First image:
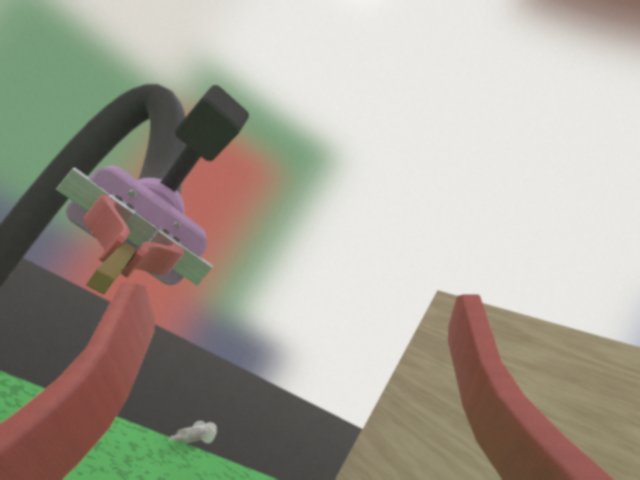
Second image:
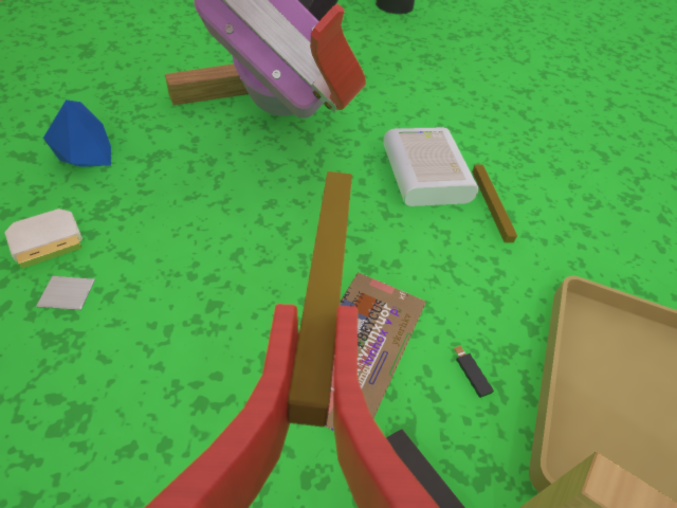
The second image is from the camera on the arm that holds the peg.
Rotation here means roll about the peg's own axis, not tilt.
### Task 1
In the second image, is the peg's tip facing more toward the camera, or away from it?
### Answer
away
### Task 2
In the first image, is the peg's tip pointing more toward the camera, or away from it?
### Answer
toward
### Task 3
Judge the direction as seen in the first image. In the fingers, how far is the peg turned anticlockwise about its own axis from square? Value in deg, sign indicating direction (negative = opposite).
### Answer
5
